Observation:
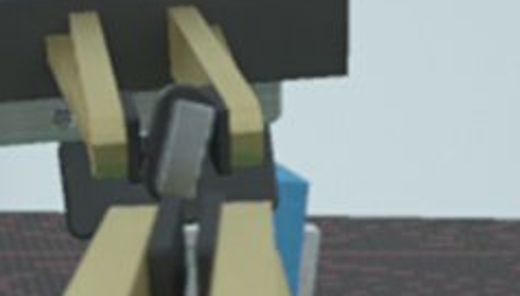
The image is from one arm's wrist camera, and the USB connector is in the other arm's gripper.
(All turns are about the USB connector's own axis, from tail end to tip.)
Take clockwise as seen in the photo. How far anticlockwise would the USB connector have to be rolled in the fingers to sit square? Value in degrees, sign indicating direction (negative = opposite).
17.7
